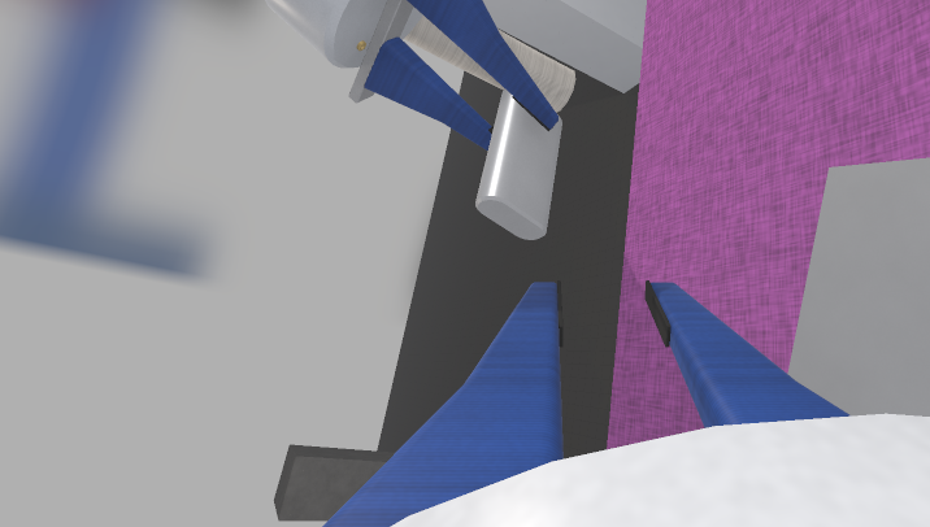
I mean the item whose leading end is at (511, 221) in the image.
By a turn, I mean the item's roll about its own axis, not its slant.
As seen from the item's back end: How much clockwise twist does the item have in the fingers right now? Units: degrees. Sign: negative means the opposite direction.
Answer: -16

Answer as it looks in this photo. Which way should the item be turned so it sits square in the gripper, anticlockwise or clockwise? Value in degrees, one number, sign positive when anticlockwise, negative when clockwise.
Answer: 16
